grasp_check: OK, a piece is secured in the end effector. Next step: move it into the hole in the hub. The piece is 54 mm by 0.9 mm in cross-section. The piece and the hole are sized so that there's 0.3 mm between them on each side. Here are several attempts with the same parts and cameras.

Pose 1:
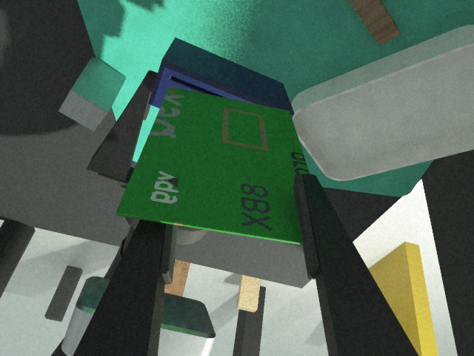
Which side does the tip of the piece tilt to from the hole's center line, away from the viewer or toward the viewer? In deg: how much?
Toward, 1 degree
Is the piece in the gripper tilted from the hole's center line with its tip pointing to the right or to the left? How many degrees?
0 degrees
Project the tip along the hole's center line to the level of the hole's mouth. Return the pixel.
(230, 95)

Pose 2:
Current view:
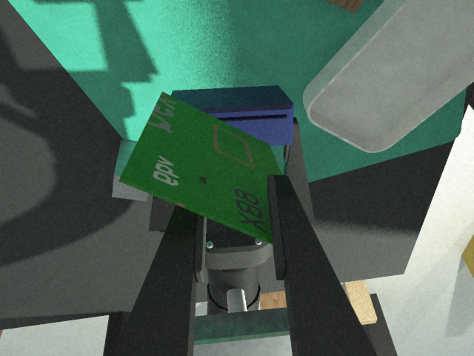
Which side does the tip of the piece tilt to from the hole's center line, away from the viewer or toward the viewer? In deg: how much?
0 degrees
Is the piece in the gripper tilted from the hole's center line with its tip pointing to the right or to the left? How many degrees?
0 degrees
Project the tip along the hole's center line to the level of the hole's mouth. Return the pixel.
(216, 108)

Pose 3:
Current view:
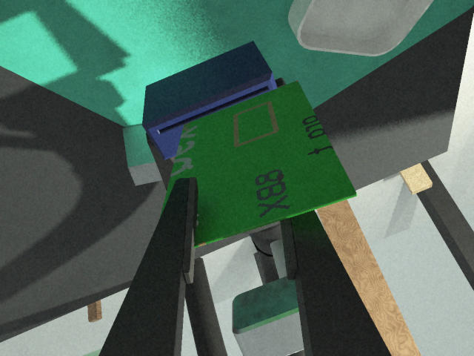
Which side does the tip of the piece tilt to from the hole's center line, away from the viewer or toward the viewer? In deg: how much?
Away, 7 degrees
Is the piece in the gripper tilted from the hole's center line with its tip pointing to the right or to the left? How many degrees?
Right, 6 degrees
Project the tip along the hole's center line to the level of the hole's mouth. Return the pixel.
(236, 96)
